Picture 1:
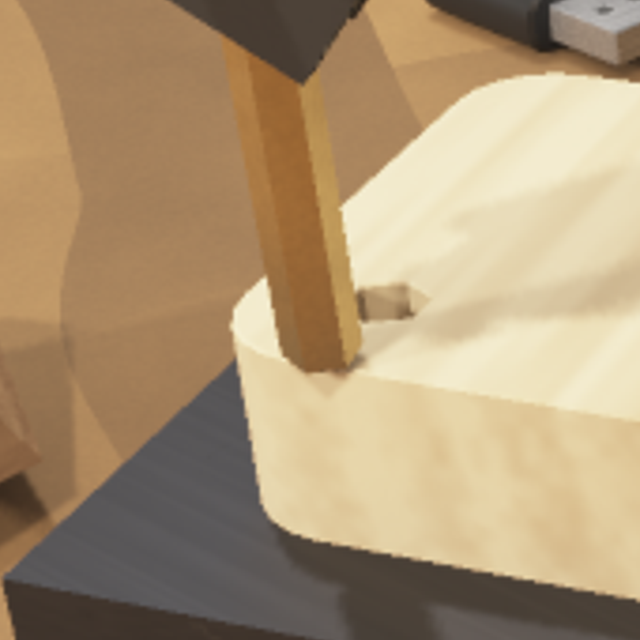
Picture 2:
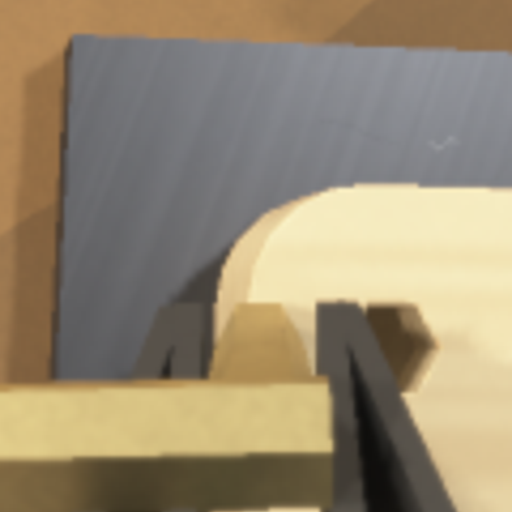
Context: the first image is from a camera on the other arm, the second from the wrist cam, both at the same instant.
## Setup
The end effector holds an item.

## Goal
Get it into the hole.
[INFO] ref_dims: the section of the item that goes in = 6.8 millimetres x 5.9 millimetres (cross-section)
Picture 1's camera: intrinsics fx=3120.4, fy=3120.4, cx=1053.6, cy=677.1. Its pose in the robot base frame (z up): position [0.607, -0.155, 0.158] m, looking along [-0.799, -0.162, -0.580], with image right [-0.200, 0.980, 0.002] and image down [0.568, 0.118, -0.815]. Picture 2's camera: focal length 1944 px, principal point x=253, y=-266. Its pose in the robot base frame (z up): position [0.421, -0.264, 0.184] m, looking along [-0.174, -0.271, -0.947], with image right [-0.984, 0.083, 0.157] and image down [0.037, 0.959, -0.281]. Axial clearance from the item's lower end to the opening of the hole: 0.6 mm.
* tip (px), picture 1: x=322, y=352
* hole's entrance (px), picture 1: x=386, y=301
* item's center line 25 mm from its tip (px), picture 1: x=278, y=102
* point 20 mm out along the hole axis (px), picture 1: x=356, y=85
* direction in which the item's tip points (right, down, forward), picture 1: [-0.03, 0.70, 0.71]
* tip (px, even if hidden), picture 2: x=259, y=342
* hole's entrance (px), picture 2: x=393, y=348
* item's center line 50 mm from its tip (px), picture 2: x=261, y=432
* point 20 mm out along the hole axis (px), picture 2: x=458, y=354
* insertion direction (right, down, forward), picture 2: [-0.16, 0.28, 0.95]
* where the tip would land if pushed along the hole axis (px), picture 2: x=258, y=342
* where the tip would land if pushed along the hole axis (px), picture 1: x=323, y=359

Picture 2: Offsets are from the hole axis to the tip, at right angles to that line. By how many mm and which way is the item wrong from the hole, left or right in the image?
10.6 mm left

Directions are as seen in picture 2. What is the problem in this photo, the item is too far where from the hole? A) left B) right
A

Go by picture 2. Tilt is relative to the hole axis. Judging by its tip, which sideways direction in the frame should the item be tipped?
Left

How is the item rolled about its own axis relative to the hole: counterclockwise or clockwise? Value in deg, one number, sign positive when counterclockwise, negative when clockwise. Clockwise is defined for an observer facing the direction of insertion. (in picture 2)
+3

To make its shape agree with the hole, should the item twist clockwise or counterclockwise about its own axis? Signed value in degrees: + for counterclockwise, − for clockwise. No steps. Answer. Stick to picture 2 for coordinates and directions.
-3

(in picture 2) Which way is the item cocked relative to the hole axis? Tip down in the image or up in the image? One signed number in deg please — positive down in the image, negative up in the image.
-4

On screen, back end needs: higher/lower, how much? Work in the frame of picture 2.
Higher, 4°

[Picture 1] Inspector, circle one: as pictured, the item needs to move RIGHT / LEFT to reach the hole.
Right

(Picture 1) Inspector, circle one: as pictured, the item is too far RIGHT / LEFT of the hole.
Left
